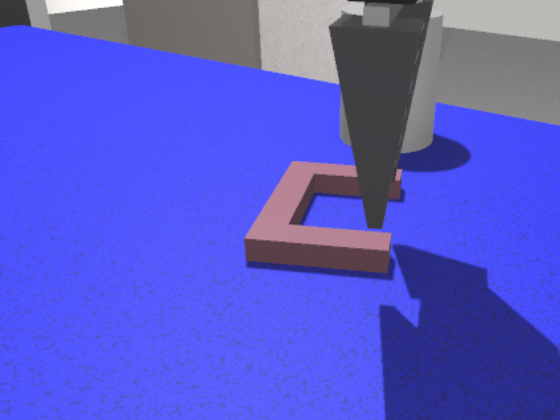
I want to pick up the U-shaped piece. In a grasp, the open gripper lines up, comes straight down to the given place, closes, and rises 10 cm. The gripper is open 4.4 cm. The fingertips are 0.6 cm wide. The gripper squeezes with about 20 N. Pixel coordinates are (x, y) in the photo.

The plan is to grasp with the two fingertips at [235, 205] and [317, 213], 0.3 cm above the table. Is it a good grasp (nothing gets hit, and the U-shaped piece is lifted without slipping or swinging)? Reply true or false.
true
